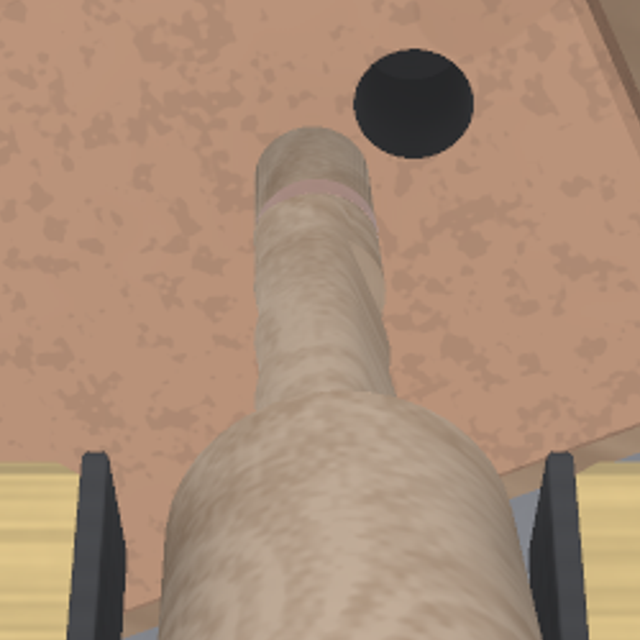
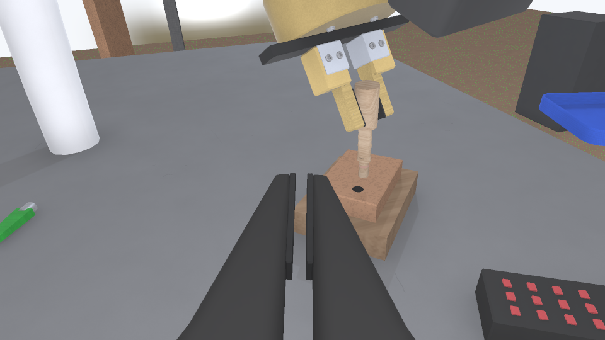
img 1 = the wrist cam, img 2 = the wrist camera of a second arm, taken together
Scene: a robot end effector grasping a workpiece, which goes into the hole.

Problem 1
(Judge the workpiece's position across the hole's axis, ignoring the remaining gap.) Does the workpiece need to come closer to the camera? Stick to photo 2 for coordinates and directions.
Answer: Yes.

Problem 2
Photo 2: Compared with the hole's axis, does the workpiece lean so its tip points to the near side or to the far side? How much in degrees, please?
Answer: 5° to the far side

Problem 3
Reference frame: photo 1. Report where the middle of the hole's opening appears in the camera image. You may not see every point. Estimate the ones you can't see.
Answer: (413, 104)

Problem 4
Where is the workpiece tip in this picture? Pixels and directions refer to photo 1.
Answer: (311, 177)

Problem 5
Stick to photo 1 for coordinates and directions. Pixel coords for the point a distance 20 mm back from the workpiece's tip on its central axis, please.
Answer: (323, 329)

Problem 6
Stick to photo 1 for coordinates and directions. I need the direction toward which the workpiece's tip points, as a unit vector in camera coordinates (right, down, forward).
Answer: [-0.04, -0.35, 0.94]

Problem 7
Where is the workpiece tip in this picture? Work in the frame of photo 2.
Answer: (363, 175)

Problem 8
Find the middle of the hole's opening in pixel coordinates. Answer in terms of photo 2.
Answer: (357, 189)

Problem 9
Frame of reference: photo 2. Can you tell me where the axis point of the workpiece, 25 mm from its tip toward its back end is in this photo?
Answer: (364, 144)

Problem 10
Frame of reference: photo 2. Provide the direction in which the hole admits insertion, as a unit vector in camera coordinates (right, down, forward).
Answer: [0.04, 0.86, 0.51]

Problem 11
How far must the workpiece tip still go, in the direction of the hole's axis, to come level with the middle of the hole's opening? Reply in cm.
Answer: 0.80 cm

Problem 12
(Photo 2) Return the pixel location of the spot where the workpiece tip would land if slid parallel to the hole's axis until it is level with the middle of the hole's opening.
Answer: (362, 185)

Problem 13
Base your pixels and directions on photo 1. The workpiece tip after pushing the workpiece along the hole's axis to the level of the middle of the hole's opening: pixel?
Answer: (316, 122)

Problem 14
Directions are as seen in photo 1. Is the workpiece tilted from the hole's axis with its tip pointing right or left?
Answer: left

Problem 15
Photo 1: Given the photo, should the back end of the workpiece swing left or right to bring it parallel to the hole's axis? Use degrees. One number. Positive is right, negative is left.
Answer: -4

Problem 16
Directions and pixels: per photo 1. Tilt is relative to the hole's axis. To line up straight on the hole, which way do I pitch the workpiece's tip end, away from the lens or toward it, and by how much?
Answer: Toward the lens, 3°

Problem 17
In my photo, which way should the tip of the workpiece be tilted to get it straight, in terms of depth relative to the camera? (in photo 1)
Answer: Toward the camera
